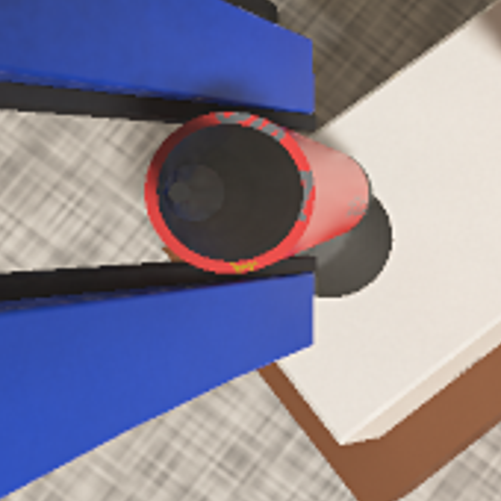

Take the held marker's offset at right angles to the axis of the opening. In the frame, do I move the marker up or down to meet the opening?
down

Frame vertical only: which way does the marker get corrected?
Toward the bottom

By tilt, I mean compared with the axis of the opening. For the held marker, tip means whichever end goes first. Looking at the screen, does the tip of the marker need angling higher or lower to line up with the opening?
Lower

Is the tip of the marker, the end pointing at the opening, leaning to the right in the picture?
No

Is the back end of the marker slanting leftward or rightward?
It slants rightward.
